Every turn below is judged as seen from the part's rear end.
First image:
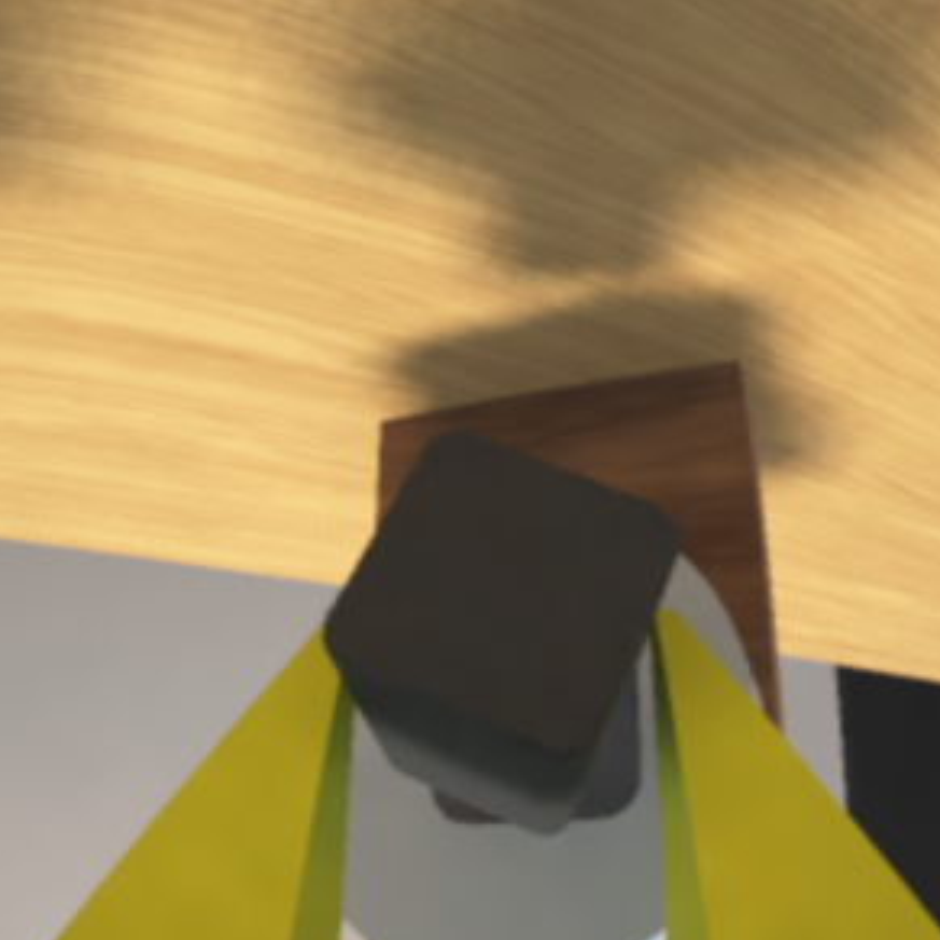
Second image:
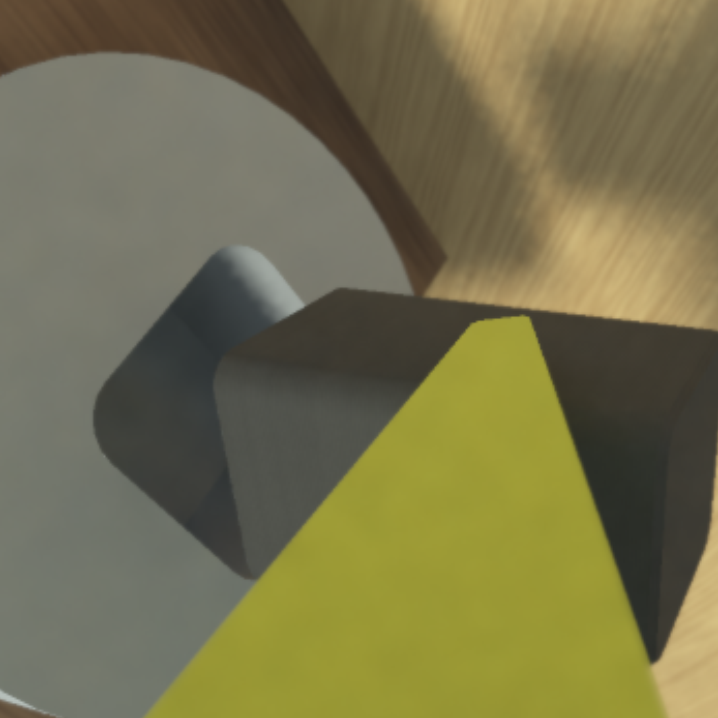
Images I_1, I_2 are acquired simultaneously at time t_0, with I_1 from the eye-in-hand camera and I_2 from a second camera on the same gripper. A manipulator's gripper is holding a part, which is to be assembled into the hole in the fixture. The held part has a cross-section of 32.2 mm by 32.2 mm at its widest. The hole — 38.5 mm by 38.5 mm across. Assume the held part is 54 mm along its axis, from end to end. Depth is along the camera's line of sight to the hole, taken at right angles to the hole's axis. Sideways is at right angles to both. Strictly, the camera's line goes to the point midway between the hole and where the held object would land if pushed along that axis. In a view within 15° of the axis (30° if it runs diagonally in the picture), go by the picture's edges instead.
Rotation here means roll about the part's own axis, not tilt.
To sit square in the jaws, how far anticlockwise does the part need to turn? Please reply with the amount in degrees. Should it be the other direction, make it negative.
25
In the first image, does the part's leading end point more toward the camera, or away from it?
away
